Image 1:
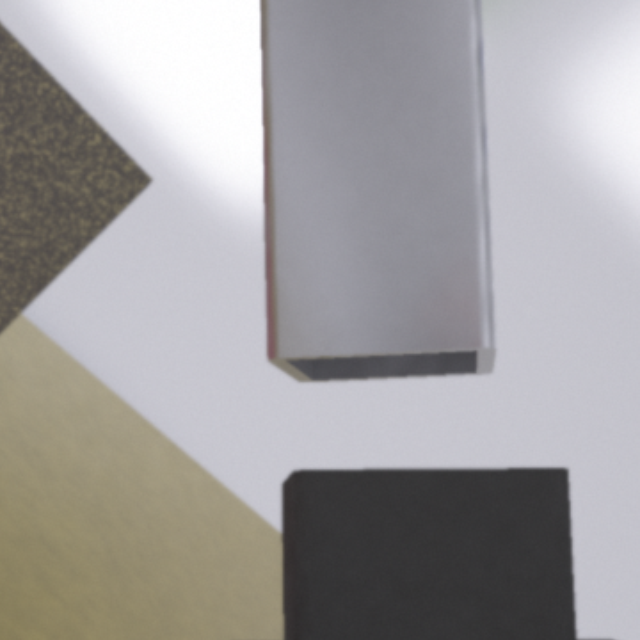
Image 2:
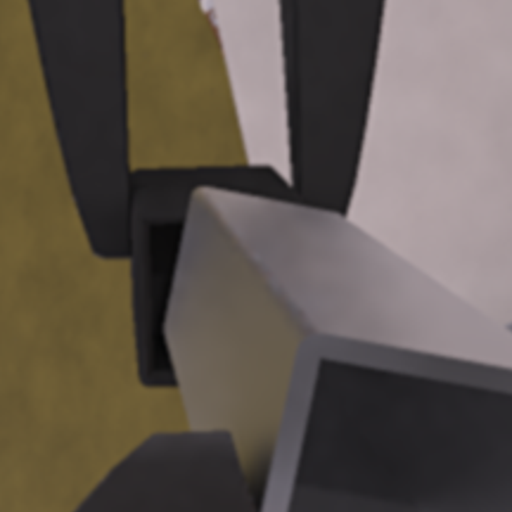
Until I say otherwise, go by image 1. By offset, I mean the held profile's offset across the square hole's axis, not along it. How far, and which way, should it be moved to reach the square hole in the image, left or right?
1.9 mm right

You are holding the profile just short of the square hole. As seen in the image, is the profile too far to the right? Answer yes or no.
No

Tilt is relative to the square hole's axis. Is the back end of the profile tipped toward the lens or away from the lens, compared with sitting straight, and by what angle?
Toward the lens, 2°

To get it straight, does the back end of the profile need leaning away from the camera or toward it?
Away from the camera

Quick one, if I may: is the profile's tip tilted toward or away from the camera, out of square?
Away

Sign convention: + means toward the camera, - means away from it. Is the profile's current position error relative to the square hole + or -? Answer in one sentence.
The error is +.

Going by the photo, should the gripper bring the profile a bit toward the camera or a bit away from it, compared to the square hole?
A bit away from the camera, 5.2 mm.

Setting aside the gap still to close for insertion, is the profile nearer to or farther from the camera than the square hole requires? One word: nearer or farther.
nearer
